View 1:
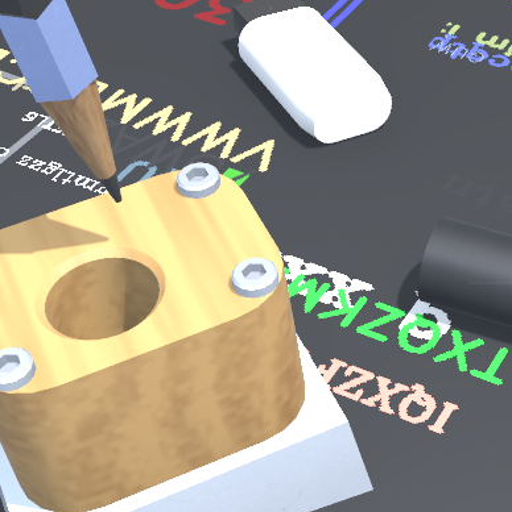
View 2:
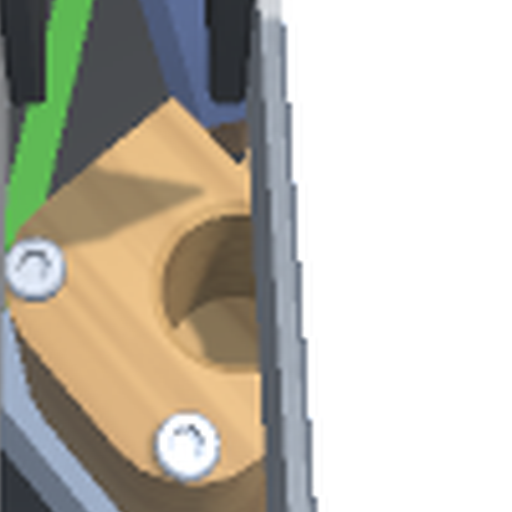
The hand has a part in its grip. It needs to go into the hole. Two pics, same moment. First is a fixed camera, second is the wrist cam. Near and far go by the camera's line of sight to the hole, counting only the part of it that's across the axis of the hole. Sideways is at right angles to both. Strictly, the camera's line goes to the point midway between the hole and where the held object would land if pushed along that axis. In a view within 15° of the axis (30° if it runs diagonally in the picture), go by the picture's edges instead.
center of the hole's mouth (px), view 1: (100, 292)
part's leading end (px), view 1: (118, 200)
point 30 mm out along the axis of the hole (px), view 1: (48, 131)
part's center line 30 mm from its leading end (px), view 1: (43, 37)
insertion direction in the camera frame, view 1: [0.06, 0.70, 0.71]
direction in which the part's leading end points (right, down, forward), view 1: [0.17, 0.67, 0.73]
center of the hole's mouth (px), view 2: (238, 285)
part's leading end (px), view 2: (239, 159)
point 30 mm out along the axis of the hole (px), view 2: (241, 174)
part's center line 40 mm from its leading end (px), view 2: (201, 10)
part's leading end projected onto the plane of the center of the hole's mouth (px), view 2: (238, 191)
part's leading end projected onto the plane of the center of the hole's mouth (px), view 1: (131, 243)

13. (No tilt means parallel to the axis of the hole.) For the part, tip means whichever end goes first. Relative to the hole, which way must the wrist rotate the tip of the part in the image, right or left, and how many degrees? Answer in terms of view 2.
Left, 5 degrees

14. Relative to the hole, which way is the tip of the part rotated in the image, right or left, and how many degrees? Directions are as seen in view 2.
Right, 5 degrees

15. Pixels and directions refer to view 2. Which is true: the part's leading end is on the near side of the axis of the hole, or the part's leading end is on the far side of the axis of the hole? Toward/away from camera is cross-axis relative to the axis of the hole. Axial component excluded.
far side

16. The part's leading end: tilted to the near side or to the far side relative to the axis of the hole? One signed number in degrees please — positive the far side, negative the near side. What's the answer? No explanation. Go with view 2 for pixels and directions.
4

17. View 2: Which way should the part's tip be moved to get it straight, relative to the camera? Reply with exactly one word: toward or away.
toward

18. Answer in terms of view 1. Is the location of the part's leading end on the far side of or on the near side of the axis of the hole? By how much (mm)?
far side, 8.5 mm

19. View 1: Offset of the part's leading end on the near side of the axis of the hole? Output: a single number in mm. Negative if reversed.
-8.5
